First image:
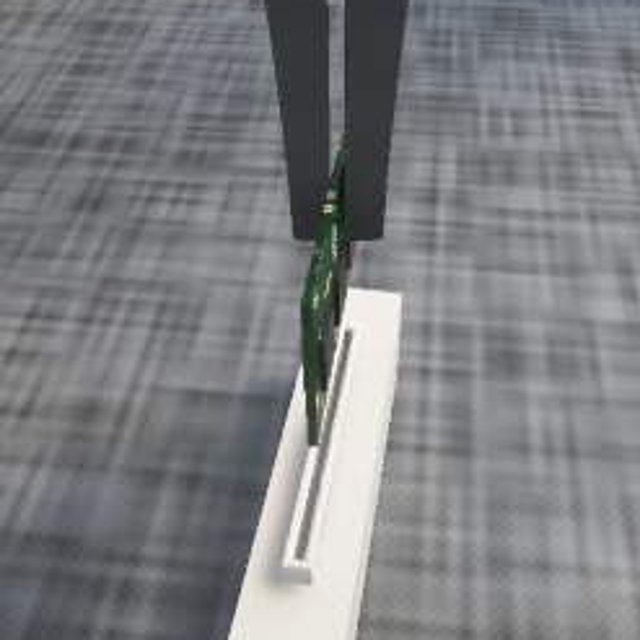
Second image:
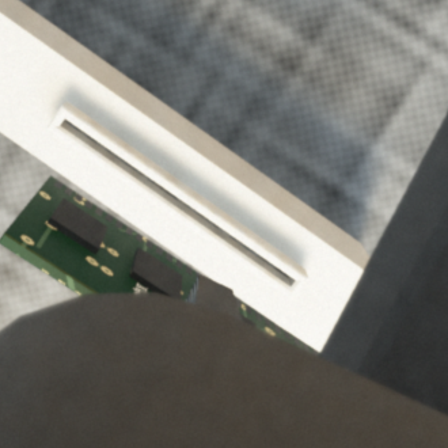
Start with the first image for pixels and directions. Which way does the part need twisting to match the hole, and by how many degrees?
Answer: Clockwise, 2°
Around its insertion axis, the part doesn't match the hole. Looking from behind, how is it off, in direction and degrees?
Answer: Counter-clockwise by 2°
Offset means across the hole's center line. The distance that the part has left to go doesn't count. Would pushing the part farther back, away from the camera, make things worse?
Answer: Yes
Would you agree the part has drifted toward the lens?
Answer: No
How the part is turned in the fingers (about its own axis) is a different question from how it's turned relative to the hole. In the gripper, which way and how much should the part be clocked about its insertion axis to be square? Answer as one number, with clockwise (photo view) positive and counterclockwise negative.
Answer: -8°
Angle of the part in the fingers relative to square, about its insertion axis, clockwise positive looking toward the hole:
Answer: +8°
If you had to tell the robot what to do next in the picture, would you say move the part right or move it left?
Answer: I'd say move it left.
